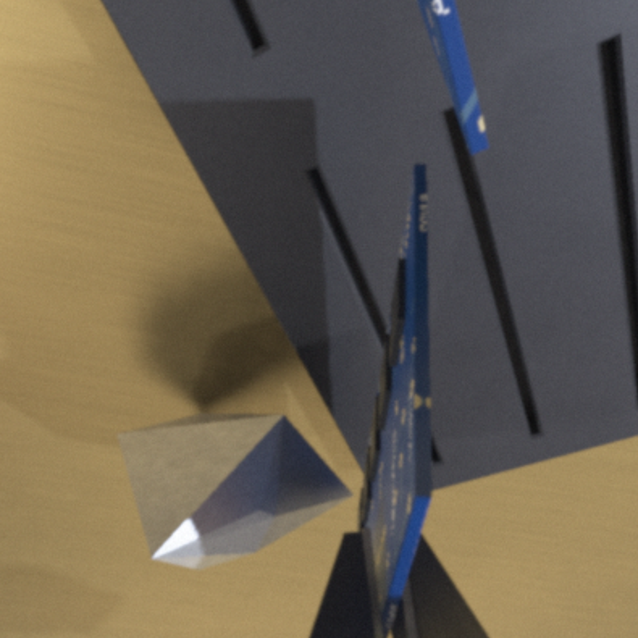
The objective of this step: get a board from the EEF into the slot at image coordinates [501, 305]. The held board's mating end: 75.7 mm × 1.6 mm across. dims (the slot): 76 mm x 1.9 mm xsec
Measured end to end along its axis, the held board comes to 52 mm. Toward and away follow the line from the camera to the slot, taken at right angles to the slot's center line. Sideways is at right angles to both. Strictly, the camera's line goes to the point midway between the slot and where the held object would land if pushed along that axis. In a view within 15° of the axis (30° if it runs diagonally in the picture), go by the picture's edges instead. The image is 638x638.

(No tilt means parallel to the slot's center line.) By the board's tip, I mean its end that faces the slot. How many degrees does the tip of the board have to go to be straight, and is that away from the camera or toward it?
3.6°, away from the camera
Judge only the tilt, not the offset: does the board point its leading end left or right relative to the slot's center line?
Right
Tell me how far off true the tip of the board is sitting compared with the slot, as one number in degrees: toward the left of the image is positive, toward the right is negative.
-8.0°
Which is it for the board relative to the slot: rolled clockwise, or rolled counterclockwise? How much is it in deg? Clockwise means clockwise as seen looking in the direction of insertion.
23.8° clockwise
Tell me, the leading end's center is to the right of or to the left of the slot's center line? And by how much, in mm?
21.1 mm left
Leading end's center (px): (386, 360)
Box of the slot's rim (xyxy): [446, 116, 539, 434]
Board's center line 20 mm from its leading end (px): (384, 454)
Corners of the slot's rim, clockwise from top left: (446, 122), (459, 116), (539, 431), (530, 434)
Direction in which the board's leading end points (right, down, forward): [0.11, -0.84, 0.54]
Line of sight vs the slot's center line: 40.7°
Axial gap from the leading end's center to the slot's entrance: 11.7 mm
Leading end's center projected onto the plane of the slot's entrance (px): (380, 317)
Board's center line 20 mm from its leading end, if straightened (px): (400, 446)
